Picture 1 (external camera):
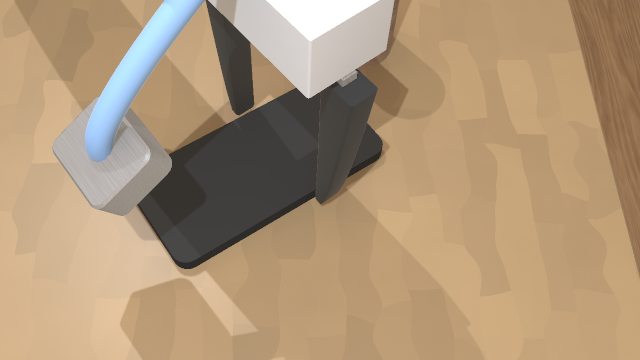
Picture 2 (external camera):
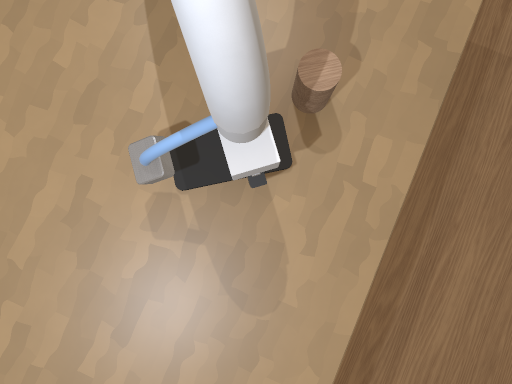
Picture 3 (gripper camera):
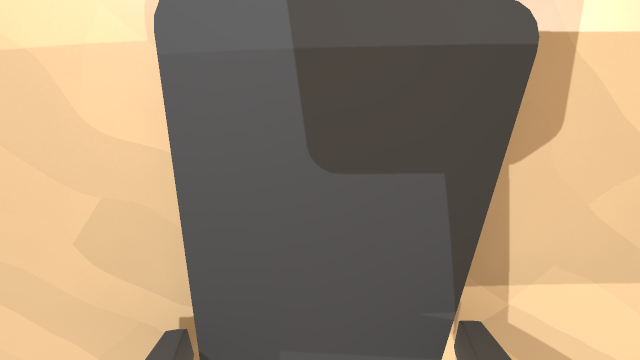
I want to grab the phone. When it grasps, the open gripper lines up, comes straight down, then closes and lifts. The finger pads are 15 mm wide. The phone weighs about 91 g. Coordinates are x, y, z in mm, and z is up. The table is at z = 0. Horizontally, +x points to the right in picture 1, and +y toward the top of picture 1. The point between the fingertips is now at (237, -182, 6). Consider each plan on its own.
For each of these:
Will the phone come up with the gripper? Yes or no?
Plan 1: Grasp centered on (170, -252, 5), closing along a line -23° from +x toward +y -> No
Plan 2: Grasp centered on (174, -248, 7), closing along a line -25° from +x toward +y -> No
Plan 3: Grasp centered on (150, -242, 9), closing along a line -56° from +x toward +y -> No
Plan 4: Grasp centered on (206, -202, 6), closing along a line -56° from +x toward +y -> Yes
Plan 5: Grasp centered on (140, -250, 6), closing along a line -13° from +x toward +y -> No
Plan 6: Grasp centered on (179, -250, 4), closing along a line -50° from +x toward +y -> No
